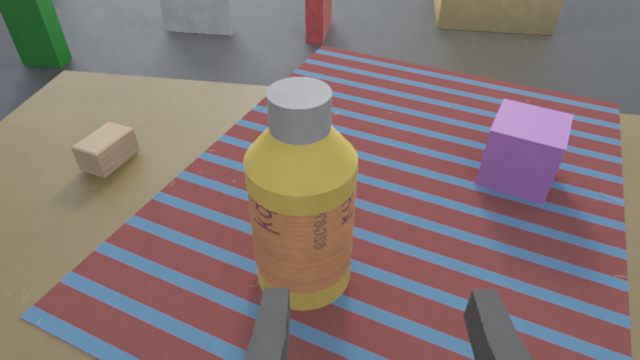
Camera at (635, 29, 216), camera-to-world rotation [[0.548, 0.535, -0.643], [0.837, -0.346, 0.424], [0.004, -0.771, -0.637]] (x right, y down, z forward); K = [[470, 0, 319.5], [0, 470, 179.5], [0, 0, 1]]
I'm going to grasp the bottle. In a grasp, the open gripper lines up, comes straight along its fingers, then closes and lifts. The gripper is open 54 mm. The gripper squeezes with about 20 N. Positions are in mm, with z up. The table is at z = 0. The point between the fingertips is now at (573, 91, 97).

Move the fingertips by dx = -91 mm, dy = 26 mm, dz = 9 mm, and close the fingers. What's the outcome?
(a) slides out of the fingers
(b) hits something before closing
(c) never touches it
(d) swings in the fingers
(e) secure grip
e

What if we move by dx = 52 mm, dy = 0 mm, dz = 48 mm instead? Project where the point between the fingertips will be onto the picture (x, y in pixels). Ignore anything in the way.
(598, 348)

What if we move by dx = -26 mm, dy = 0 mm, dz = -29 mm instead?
(328, 299)

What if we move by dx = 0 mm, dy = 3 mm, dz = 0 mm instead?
(386, 298)
